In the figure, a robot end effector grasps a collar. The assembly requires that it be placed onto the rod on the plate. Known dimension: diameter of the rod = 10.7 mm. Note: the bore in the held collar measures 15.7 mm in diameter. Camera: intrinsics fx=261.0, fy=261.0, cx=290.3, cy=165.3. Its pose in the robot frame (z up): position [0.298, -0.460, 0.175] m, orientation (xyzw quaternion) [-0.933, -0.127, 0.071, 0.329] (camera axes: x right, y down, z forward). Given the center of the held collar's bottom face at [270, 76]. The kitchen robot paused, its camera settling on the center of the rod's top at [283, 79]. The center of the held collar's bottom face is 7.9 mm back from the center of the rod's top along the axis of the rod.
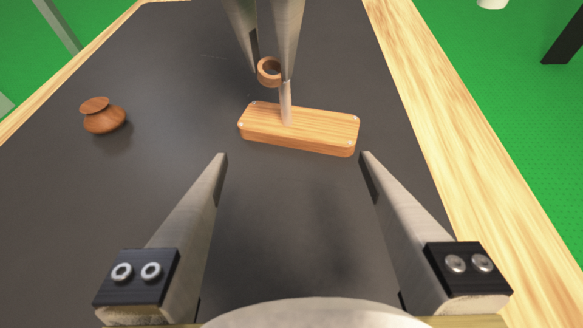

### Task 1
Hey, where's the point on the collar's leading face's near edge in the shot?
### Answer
[271, 88]
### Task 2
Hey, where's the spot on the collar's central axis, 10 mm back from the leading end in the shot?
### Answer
[272, 68]
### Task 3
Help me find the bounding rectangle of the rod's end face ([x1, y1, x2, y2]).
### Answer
[277, 76, 289, 83]
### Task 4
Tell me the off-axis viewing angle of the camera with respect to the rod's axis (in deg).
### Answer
57.6°
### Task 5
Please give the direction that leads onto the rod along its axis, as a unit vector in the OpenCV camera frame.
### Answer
[0.05, 0.63, 0.77]
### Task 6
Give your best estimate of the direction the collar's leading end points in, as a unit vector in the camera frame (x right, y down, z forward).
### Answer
[-0.15, 0.39, 0.91]
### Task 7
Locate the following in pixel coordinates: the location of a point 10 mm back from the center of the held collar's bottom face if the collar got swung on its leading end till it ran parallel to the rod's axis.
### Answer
[269, 65]
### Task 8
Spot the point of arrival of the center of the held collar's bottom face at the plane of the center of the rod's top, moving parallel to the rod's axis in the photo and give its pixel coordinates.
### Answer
[272, 85]
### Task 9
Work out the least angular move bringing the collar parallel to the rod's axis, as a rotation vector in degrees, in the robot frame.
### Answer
[-12, -16, 0]
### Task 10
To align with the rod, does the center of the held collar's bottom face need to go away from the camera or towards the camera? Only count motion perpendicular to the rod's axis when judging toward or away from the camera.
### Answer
Away
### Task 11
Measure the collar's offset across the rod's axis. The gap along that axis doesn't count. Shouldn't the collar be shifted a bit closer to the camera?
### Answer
No
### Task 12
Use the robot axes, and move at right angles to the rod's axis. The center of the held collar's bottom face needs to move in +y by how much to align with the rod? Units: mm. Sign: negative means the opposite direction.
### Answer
10
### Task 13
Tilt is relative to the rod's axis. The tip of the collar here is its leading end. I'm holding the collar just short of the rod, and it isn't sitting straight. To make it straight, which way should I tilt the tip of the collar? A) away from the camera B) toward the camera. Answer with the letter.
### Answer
B
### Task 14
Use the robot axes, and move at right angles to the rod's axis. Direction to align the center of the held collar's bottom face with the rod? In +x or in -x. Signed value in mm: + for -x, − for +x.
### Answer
-7
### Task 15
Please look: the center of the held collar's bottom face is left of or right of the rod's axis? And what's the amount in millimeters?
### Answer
Left, 10 mm
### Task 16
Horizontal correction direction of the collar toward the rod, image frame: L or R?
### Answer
R
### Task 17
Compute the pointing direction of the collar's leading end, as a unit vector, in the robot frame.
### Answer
[-0.27, 0.21, -0.94]
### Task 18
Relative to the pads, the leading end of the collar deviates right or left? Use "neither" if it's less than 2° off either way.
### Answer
Left
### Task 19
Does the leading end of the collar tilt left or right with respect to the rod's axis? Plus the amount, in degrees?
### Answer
Left, 9.9°
